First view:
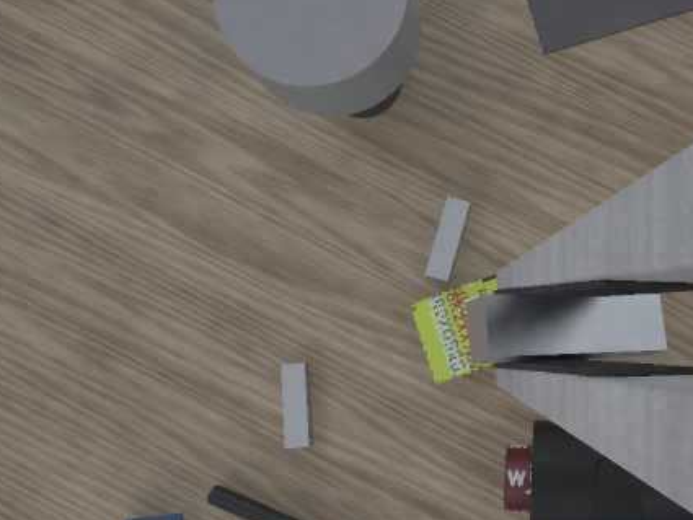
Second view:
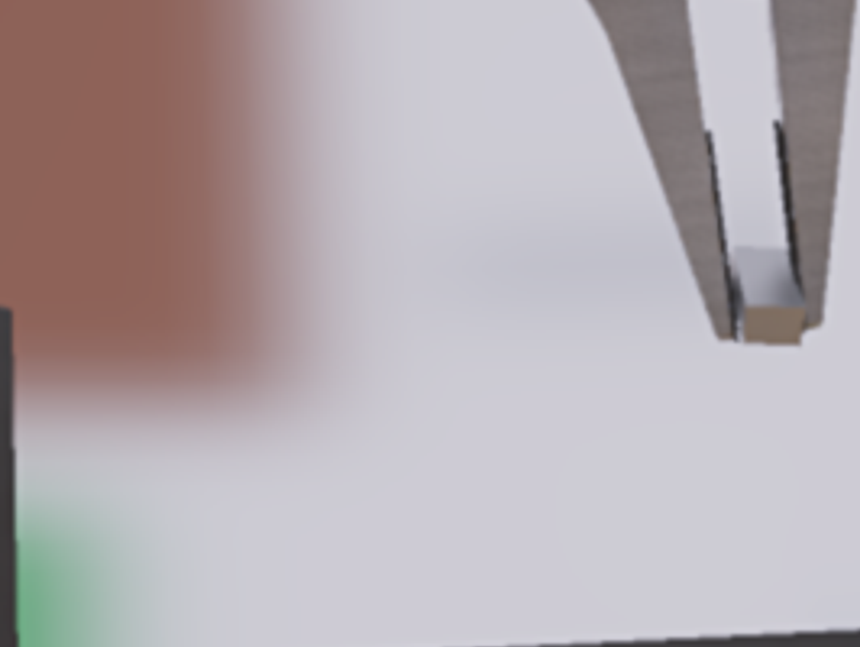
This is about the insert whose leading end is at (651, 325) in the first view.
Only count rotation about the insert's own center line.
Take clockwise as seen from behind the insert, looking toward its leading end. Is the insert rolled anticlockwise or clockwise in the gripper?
Anticlockwise
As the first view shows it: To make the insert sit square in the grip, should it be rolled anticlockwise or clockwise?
Clockwise
